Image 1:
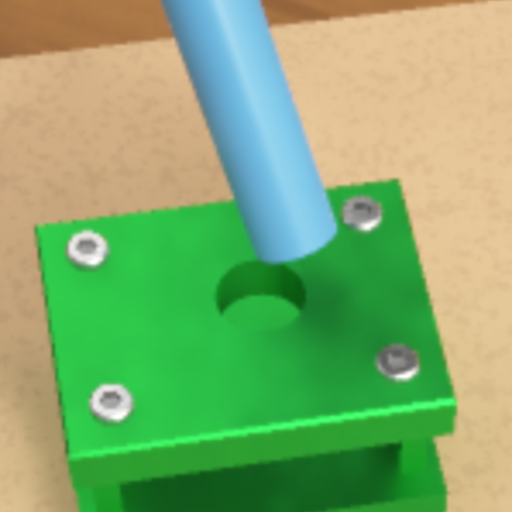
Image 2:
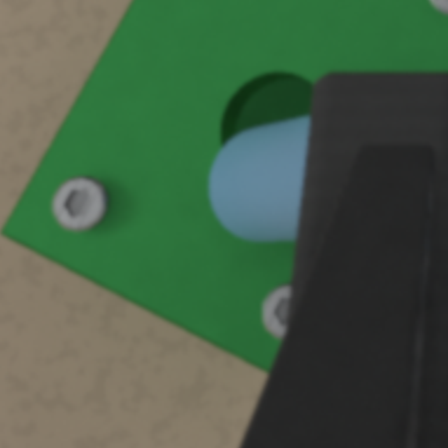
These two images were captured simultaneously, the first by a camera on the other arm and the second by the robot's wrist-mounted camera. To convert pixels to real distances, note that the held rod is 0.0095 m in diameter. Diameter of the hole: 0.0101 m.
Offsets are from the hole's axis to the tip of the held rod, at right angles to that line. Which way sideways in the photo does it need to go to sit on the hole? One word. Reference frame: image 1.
left
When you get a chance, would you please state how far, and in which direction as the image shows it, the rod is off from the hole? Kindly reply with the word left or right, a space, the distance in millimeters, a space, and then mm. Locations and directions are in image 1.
right 4.0 mm
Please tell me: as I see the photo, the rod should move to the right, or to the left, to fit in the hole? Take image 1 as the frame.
To the left
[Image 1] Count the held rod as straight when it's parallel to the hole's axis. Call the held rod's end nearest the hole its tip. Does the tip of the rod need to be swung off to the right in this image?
No.
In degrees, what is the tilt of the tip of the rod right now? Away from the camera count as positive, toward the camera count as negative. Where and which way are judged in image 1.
-26°
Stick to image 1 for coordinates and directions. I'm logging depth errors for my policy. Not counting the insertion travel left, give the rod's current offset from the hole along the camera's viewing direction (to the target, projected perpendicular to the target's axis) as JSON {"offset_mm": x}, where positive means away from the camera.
{"offset_mm": 3.1}
